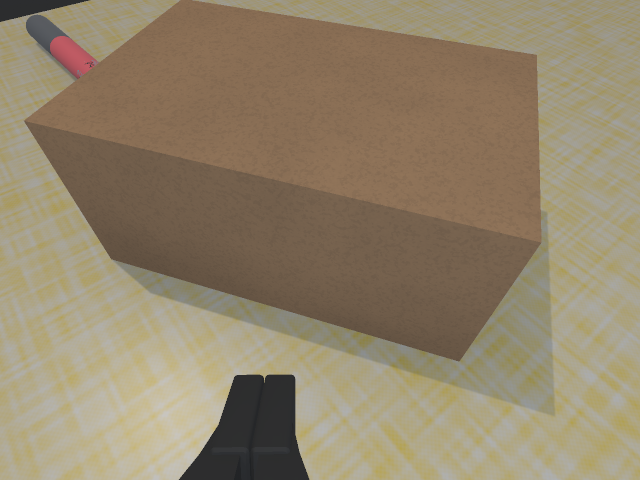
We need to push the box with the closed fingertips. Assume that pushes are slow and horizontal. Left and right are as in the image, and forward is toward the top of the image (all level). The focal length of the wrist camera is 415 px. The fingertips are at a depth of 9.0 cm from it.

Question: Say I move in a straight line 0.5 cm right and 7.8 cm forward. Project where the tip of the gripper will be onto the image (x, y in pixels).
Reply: (298, 164)

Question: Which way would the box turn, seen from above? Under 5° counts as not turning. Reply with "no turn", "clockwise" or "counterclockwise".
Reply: no turn

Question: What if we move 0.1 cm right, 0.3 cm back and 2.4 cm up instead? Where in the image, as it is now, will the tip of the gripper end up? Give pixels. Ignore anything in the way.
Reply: (257, 371)

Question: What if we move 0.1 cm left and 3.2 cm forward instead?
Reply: (271, 278)

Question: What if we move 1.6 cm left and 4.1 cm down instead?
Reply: (222, 447)

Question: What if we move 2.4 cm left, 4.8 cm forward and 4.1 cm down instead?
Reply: (219, 303)

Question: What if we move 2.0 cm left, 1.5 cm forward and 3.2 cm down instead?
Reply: (212, 384)

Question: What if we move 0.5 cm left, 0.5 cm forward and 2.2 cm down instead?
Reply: (253, 409)
